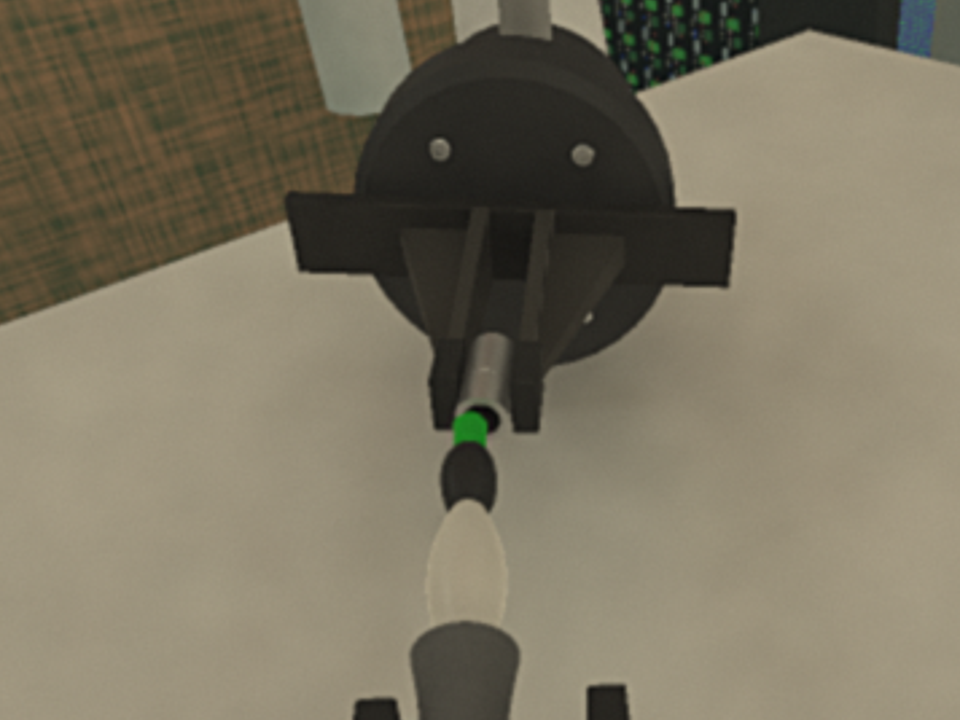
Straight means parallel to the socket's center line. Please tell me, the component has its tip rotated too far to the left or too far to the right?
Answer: Too far to the left.
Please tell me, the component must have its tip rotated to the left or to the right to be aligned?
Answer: To the right.
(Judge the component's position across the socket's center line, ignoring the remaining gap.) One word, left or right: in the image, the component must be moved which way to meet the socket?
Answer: right
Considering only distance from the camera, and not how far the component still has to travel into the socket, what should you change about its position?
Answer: Move it farther from the camera
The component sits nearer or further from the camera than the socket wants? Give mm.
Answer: Nearer, 2.6 mm.
